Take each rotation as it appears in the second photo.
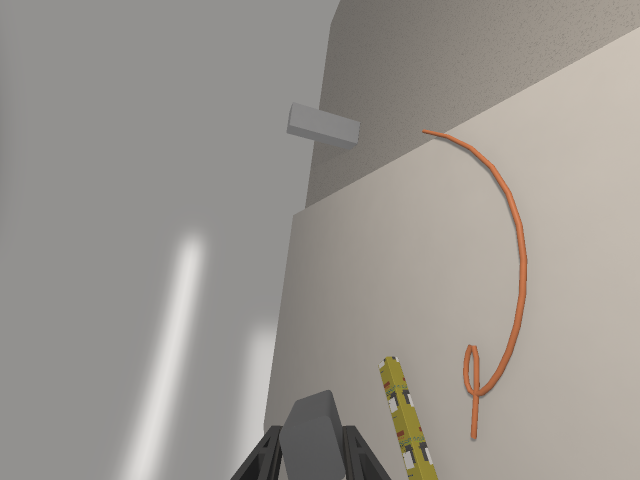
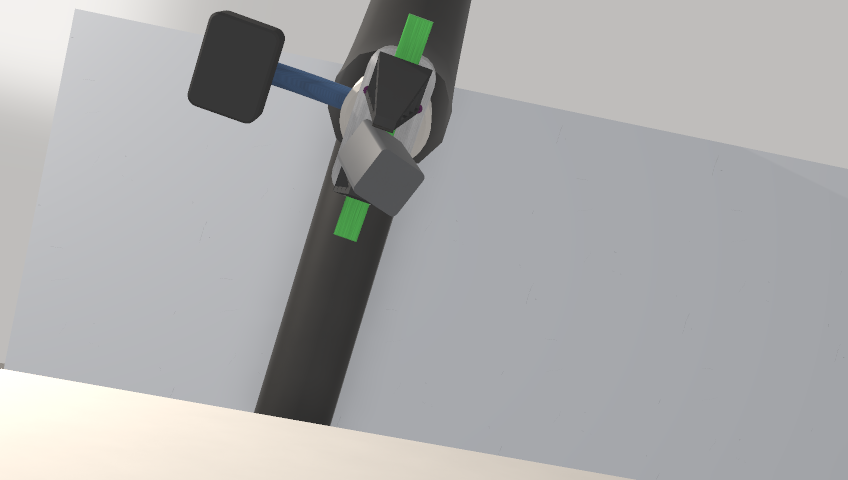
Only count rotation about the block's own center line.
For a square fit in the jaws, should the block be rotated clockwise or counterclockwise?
counterclockwise
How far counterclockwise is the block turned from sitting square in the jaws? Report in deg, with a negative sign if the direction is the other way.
-18
